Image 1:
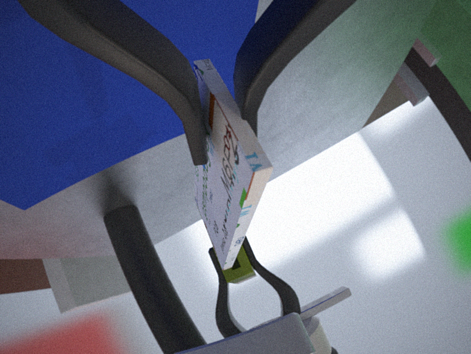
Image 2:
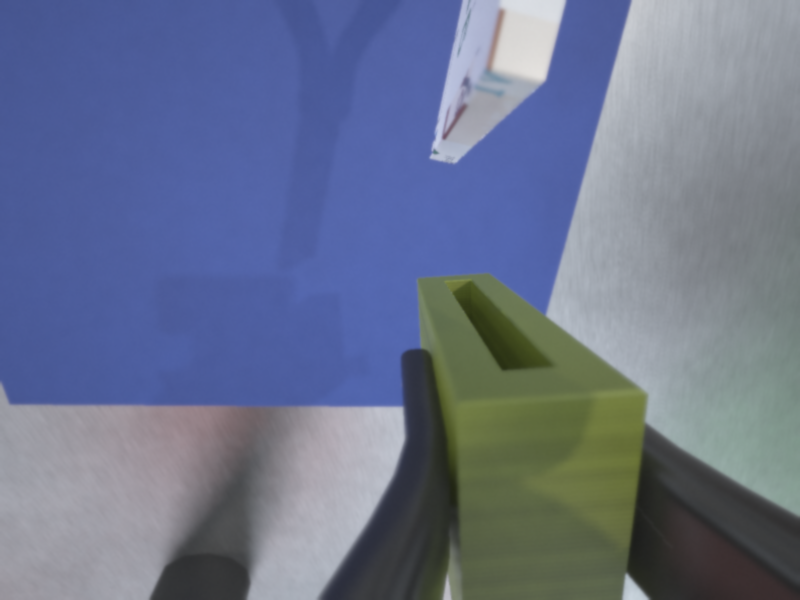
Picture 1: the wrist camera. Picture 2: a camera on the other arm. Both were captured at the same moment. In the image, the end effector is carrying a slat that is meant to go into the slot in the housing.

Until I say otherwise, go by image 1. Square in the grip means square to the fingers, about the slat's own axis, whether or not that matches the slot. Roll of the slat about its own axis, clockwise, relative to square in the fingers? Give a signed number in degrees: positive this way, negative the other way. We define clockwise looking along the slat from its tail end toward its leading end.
-15
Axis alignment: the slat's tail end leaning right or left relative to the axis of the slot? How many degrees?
right, 13°
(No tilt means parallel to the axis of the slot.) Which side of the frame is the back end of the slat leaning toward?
Right
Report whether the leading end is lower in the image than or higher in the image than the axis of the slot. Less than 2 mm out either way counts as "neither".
lower
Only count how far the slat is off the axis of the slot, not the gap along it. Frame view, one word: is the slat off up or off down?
down
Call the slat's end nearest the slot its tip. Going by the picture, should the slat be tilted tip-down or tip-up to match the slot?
tip-up
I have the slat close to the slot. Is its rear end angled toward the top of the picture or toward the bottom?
Top
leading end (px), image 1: (212, 232)
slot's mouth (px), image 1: (223, 236)
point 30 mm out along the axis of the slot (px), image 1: (213, 225)
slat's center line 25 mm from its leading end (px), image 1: (214, 211)
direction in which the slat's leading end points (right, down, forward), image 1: [-0.12, 0.53, 0.84]
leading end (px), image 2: (463, 136)
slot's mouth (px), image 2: (480, 308)
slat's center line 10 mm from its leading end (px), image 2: (481, 55)
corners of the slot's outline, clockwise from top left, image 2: (444, 281), (470, 279), (556, 366), (502, 370)
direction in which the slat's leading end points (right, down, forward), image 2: [-0.20, 0.96, 0.19]
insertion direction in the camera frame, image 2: [0.06, 0.96, 0.26]
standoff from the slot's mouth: 24.8 mm
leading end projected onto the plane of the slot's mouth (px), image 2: (466, 312)
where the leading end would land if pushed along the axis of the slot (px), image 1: (220, 240)
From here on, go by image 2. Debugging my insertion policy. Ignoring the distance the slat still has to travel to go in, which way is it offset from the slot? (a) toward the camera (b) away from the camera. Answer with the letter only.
a
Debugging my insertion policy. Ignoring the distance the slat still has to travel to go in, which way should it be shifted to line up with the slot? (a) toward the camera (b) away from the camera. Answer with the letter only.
b
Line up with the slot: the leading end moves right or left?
right
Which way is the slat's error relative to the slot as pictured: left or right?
Left
